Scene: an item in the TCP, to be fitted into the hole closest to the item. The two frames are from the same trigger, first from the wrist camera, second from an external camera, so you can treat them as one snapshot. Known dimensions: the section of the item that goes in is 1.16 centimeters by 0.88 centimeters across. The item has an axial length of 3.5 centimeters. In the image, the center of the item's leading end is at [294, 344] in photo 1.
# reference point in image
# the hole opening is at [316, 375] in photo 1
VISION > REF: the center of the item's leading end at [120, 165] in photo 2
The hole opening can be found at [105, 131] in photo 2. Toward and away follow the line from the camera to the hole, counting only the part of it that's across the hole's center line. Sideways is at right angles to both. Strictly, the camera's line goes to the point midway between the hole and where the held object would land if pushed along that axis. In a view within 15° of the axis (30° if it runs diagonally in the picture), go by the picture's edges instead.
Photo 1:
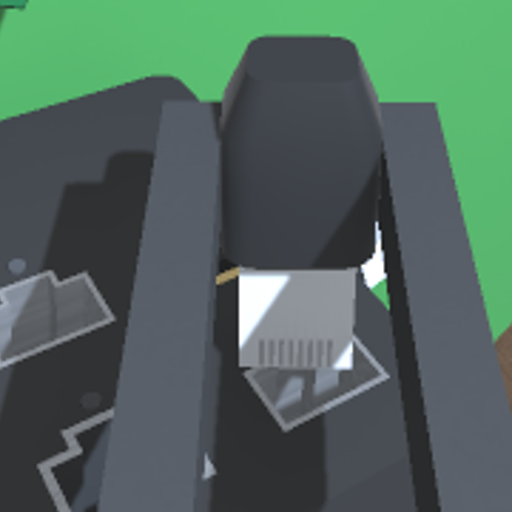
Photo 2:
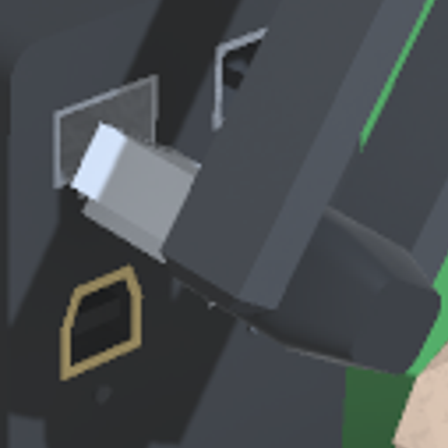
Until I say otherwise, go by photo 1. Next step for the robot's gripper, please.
Swing the item's rear end 2 degrees right, pivoting on its tip. Turn it 32 degrees counterclockwise, as seen from its rear end. Shift the item 3 mm right and 2 mm closer to the camera. Then guide it straight in.
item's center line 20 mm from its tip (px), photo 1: [298, 190]
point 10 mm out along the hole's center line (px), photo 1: [323, 302]
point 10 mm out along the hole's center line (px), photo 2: [177, 168]
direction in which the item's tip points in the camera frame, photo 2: [-0.60, -0.36, 0.72]
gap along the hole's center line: 1 mm
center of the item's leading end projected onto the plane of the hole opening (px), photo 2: [110, 160]
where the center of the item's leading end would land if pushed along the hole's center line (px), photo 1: [293, 354]
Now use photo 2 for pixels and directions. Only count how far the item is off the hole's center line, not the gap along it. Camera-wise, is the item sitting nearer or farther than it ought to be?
farther
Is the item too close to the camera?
No.
